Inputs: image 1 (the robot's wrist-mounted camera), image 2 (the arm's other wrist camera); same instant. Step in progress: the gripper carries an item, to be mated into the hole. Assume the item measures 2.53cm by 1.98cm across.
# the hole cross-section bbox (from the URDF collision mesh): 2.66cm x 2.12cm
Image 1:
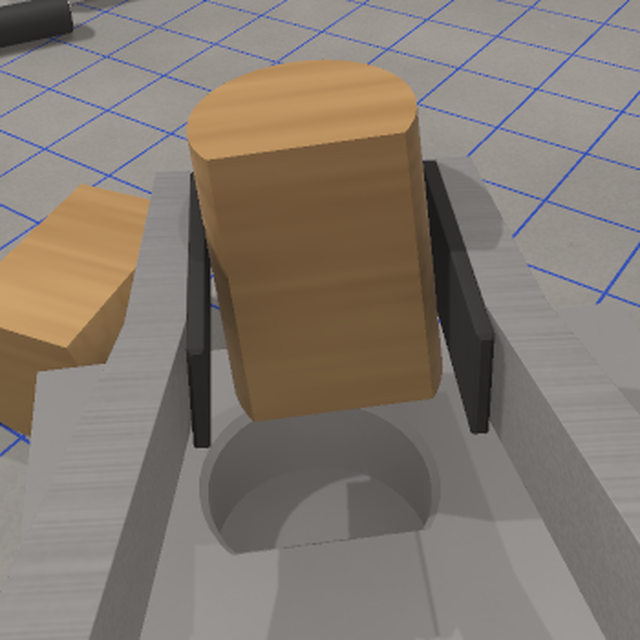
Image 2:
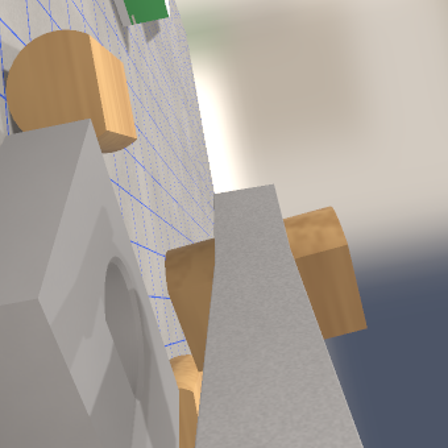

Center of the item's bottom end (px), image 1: (336, 367)
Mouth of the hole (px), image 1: (318, 479)
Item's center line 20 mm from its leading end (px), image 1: (317, 228)
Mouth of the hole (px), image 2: (126, 329)
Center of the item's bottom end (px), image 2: (183, 310)
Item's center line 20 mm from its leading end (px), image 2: (276, 285)
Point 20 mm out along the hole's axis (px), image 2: (226, 310)
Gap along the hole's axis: 10.7 mm
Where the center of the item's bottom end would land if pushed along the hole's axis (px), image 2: (133, 319)
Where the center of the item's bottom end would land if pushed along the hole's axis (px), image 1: (340, 433)

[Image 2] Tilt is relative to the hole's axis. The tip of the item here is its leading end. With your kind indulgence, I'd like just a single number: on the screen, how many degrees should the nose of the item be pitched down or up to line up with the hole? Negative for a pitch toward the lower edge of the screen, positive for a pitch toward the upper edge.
+4°

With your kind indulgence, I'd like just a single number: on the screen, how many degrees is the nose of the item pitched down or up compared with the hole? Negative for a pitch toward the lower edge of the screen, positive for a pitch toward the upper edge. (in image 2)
-4°

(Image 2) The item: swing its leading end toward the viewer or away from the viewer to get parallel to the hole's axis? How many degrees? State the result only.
2° toward

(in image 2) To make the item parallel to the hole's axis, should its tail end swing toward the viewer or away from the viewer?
Away

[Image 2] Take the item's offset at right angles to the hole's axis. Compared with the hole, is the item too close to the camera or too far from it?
Too far

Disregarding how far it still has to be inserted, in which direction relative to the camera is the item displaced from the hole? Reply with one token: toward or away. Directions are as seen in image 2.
away

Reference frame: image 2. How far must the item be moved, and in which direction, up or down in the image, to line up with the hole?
1.6 mm down

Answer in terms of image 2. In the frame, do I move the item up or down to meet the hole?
down

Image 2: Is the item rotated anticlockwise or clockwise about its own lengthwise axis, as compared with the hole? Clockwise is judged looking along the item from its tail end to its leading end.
Clockwise

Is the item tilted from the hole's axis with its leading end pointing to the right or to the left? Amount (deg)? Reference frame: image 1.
4° right

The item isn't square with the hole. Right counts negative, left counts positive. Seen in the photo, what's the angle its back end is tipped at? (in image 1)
4°

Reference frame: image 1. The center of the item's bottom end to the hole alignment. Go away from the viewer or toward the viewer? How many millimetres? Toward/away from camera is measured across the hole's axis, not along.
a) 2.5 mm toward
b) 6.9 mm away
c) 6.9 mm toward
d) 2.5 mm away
c

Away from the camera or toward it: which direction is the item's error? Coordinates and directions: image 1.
Away from the camera.
